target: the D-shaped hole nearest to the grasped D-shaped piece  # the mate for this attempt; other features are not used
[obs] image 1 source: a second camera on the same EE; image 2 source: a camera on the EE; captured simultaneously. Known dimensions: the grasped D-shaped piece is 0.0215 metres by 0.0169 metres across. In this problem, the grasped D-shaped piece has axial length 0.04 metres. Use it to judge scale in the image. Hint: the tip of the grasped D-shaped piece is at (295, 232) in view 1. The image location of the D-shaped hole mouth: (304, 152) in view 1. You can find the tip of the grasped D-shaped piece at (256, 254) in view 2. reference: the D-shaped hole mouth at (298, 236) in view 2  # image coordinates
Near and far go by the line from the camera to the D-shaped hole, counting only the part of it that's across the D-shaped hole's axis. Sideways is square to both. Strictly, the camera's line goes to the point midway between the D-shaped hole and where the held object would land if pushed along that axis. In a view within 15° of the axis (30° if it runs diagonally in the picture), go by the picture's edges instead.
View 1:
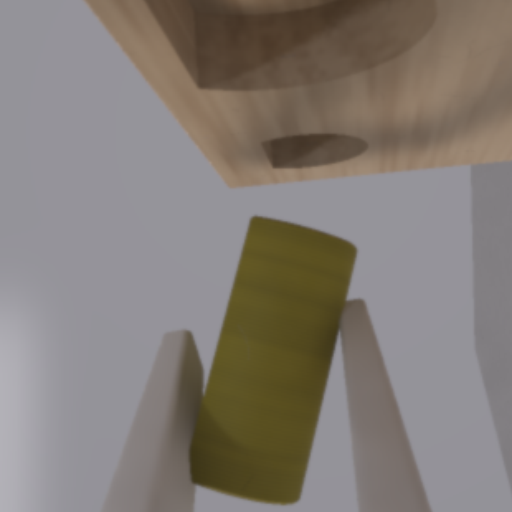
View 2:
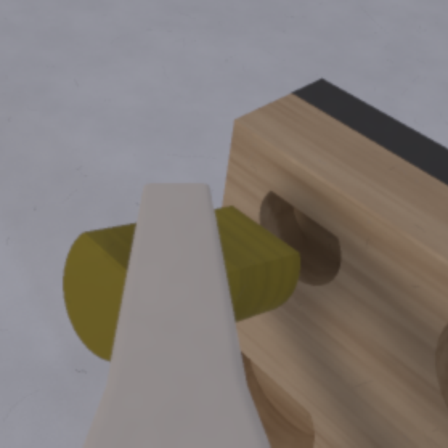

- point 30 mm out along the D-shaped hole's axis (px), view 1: (320, 332)
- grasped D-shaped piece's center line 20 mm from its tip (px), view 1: (265, 352)
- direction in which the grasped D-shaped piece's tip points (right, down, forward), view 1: [0.25, -0.94, 0.23]
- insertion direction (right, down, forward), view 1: [-0.08, -0.96, 0.28]
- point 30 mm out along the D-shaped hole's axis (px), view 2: (193, 303)
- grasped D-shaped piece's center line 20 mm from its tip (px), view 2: (187, 272)
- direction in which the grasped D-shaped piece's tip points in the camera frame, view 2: [0.68, 0.02, 0.73]
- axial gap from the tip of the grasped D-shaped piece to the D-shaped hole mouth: 1.35 cm
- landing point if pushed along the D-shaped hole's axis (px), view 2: (300, 227)
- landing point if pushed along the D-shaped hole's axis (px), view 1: (288, 153)
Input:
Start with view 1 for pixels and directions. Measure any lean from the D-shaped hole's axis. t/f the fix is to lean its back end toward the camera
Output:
true
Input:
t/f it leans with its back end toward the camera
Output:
false
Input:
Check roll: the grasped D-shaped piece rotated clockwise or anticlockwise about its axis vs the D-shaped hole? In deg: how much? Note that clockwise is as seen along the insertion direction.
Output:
2° anticlockwise
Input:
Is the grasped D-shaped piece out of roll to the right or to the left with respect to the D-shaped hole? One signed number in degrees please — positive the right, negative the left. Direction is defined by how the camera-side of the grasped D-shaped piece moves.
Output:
-2
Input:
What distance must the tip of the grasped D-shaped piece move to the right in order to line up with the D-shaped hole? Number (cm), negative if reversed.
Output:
0.26
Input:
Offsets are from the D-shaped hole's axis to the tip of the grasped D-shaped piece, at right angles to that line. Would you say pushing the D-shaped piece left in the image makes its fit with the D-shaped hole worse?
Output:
Yes
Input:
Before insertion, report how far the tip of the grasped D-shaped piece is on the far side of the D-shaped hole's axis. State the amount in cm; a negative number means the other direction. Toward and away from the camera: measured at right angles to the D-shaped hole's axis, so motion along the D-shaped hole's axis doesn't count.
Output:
0.01
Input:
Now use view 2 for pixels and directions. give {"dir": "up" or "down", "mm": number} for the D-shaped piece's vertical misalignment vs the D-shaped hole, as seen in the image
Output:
{"dir": "up", "mm": 1.4}
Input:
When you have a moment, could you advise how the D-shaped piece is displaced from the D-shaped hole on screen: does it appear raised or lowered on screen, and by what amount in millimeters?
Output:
Raised, 1.4 mm
